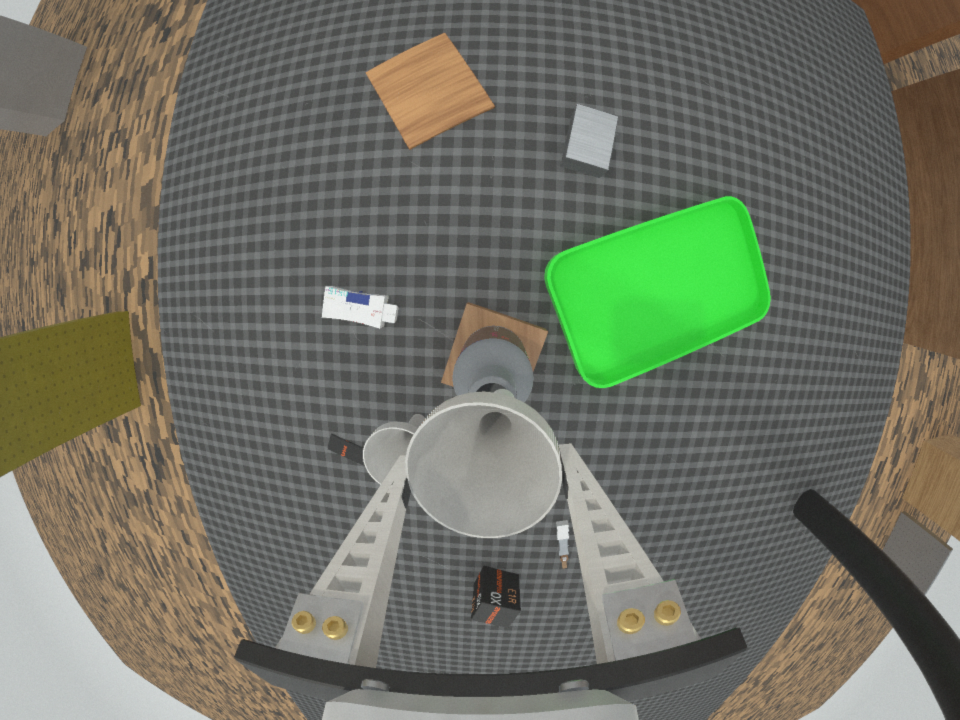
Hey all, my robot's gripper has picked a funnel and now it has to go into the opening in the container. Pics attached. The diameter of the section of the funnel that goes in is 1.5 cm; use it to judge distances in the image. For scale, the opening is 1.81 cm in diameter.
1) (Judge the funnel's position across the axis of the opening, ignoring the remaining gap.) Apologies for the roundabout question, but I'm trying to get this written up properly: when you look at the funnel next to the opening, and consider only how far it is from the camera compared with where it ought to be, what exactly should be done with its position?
Move it farther from the camera
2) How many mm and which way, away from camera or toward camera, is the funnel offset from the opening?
0.8 mm toward the camera.
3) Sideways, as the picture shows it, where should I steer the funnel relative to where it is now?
Further left
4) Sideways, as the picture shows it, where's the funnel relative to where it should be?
Too far right
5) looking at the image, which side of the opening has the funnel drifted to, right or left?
right
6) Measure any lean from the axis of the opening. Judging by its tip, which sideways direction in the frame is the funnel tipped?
Right
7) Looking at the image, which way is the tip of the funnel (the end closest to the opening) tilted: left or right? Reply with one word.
right
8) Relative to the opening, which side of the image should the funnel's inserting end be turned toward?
Left
